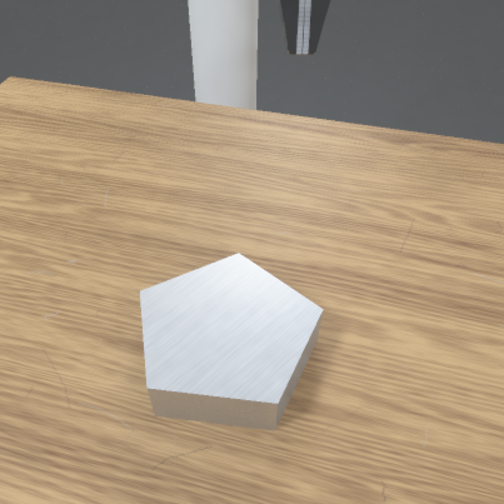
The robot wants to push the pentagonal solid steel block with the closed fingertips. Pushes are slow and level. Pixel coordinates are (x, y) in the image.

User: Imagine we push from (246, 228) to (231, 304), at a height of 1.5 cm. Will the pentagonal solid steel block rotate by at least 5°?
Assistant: No.
